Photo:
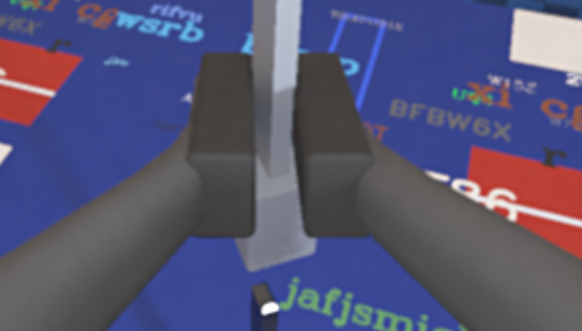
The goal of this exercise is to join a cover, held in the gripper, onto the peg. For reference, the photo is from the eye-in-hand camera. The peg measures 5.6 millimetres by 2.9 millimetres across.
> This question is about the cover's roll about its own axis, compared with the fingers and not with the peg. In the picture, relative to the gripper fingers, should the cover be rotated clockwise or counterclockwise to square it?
It should be rotated clockwise.
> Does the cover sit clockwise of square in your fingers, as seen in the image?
No
